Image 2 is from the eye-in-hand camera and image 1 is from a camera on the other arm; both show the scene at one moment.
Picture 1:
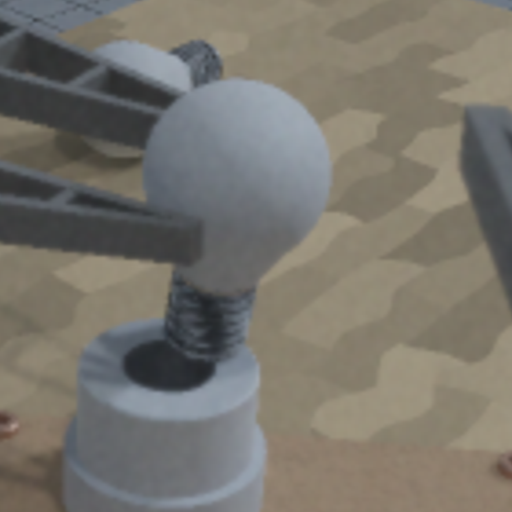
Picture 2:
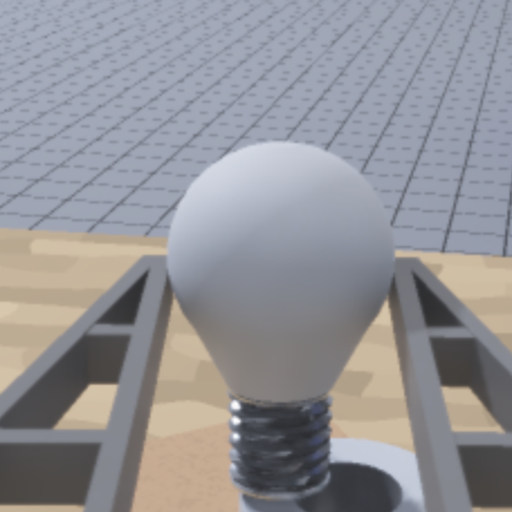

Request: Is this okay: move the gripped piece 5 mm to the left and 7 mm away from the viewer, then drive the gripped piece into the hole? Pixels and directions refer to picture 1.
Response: Not yet. That move goes the wrong way. Swing the gripped piece's top 6° to the left and 3° away from the viewer, pivoting on its leading end. Shift the gripped piece 5 mm to the left and 7 mm toward the viewer. Then slide it straight in.
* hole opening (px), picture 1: x=168, y=365
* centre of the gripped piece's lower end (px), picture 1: x=203, y=337
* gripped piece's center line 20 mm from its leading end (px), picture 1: x=224, y=234
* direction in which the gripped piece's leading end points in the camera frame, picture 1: [-0.15, 0.85, 0.51]
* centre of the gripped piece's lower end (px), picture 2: x=279, y=480
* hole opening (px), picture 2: x=346, y=491
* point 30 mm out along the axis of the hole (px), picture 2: x=354, y=285
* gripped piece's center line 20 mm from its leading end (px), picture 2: x=280, y=339
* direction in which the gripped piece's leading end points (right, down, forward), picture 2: [-0.01, 0.96, 0.29]
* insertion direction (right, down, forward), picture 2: [-0.01, 0.91, 0.41]
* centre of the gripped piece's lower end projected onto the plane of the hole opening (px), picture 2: x=279, y=486
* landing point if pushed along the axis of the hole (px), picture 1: x=203, y=342

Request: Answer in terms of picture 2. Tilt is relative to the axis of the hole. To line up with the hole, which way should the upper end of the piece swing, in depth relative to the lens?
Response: Toward the lens

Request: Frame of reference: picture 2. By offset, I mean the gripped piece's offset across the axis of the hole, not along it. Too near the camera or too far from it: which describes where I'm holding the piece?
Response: Too far from it.
